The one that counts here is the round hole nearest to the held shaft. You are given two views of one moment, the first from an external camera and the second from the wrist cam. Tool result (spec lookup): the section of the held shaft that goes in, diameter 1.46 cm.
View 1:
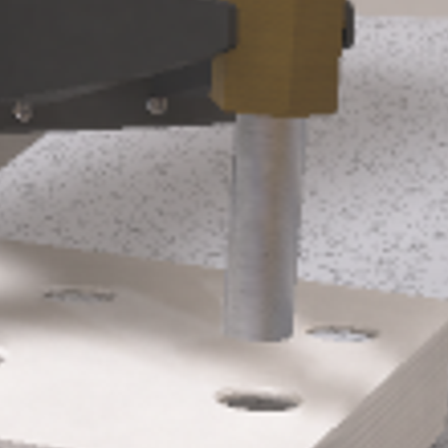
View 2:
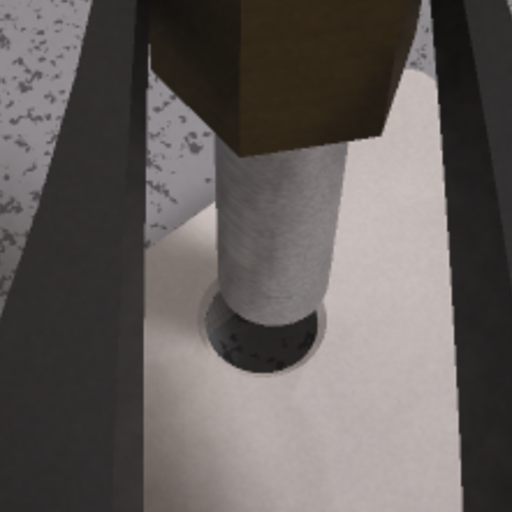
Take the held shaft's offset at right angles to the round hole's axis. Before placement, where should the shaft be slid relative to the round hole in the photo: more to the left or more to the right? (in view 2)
It should be slid more to the left.
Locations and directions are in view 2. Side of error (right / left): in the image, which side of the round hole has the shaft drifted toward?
Right
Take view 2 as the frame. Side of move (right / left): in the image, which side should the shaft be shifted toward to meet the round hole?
Left
